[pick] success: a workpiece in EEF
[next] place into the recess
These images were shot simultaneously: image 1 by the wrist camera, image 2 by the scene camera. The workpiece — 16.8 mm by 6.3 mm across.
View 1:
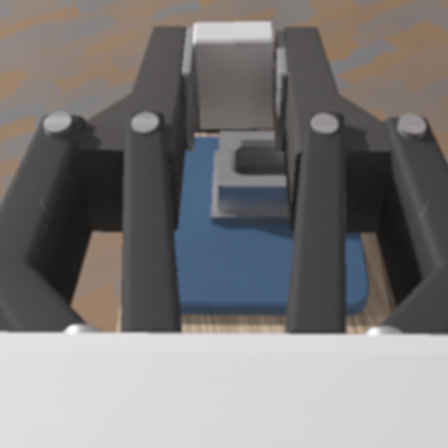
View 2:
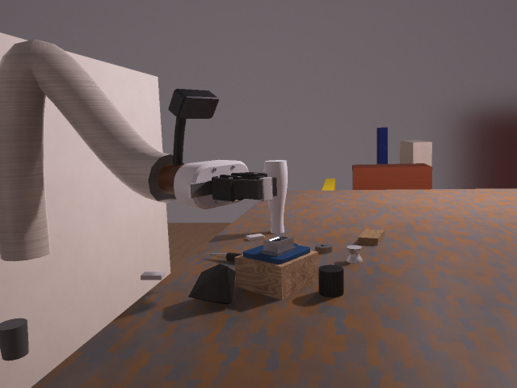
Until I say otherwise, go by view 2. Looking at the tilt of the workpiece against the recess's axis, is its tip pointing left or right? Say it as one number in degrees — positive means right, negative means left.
0.9
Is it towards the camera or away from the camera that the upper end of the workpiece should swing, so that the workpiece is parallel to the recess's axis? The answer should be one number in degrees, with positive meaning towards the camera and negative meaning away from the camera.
2.1
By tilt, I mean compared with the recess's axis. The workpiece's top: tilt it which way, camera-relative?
Toward the camera.
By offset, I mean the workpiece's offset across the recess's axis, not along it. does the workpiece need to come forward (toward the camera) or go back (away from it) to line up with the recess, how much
forward, 22.7 mm
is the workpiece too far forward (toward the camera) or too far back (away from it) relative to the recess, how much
too far back, 22.7 mm
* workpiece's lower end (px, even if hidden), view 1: [236, 119]
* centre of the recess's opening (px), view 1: [270, 157]
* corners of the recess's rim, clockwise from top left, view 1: [234, 143], [304, 143], [306, 172], [234, 172]
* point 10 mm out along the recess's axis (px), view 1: [270, 134]
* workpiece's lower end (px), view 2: [266, 200]
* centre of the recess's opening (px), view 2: [278, 238]
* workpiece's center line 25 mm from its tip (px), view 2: [265, 179]
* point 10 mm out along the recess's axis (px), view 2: [278, 230]
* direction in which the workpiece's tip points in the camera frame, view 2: [0.05, 0.99, 0.10]
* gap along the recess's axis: 42.1 mm
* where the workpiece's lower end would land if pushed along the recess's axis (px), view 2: [267, 234]
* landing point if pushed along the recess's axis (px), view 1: [237, 229]
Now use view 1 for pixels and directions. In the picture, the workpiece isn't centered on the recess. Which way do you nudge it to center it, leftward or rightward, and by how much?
Rightward, 8.9 mm
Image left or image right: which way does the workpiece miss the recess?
Image left
